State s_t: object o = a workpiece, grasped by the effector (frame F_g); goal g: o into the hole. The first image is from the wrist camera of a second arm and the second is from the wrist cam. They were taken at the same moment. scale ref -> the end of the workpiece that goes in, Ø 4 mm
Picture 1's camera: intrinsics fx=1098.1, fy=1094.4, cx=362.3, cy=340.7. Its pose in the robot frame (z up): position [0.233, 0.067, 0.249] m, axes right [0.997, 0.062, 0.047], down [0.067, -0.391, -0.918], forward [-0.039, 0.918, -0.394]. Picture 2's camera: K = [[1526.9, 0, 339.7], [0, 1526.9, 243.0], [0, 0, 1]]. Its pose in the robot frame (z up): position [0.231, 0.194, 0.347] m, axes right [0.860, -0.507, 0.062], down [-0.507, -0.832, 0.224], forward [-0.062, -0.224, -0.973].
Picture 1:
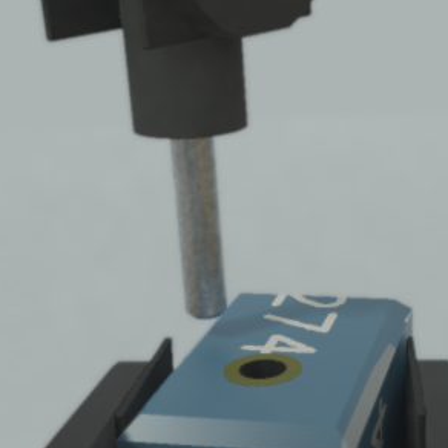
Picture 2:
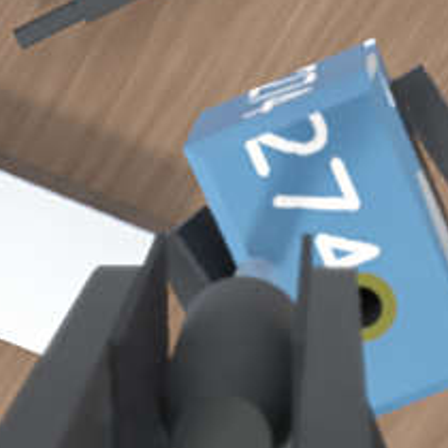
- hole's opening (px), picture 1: (262, 369)
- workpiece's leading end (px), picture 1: (206, 314)
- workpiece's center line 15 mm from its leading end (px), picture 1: (193, 160)
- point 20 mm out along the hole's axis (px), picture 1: (246, 148)
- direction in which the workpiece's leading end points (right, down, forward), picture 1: [0.03, 0.92, 0.38]
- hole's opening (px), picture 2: (360, 307)
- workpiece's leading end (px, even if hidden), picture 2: (256, 276)
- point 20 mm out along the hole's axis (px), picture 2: (362, 381)
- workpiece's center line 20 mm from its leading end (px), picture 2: (242, 344)
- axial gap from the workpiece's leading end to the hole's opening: 2.1 mm
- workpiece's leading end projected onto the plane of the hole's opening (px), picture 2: (258, 270)
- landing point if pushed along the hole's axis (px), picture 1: (208, 334)
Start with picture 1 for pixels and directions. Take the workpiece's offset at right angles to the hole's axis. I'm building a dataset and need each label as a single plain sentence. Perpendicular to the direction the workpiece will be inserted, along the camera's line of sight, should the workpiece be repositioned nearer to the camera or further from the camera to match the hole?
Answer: It should be repositioned nearer to the camera.
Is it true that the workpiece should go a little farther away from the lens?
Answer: No
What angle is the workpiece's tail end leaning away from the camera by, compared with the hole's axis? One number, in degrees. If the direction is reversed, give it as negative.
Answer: 1
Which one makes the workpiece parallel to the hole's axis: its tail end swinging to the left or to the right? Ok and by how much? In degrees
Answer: 0 degrees
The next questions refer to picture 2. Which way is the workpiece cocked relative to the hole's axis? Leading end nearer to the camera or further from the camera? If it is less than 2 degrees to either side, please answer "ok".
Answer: ok
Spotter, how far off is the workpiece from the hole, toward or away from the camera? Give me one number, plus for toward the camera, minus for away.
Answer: +2.9 mm
